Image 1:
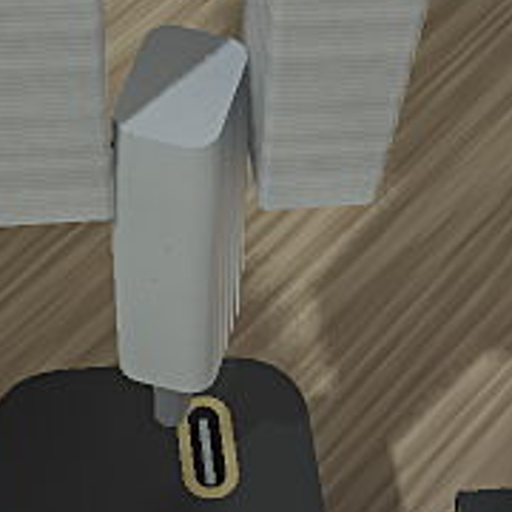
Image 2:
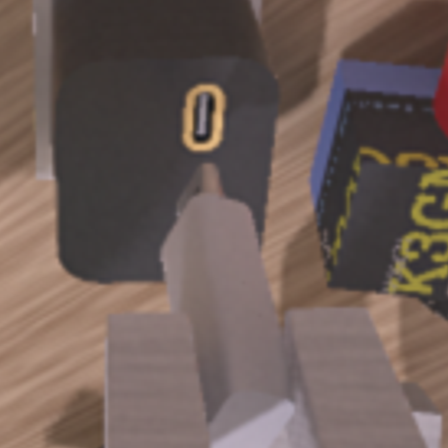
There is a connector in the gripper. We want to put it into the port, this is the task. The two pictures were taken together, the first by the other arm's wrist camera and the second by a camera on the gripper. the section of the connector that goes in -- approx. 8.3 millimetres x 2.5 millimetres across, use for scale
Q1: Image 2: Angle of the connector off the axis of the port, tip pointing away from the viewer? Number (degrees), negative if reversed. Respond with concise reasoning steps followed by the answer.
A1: If it were straight, the connector would be seen about 43° from end-on
It's seen about 43° from end-on
Its tail end leans 43 - 43 = 0°
Answer: 0
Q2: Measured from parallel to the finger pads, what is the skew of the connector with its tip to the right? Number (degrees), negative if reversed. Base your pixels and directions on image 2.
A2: 0
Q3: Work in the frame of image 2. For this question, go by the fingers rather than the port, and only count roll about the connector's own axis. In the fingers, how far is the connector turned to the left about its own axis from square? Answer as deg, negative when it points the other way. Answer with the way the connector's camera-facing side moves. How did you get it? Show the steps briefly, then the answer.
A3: Across its tip, its midline runs from x=186, y=184 to x=205, y=190
Square in the fingers, that would run from x=185, y=187 to x=206, y=187
So it's rolled about 22° to the right
Answer: -22
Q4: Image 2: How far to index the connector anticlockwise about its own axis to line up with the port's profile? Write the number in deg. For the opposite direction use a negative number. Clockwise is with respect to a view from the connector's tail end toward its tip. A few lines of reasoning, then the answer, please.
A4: Across its tip, its midline runs from x=186, y=184 to x=205, y=190
Matched to the port, that would run from x=185, y=187 to x=206, y=187
So it's rolled about 22° clockwise
Answer: 22
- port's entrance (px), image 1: x=207, y=446
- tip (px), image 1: x=180, y=386
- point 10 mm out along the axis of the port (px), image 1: x=209, y=381
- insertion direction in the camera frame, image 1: [-0.09, 0.51, 0.85]
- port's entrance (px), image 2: x=203, y=118
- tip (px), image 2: x=196, y=187
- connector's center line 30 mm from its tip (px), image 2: x=239, y=397
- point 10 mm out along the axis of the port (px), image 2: x=215, y=170
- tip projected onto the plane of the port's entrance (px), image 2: x=183, y=126
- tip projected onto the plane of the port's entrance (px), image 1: x=180, y=460
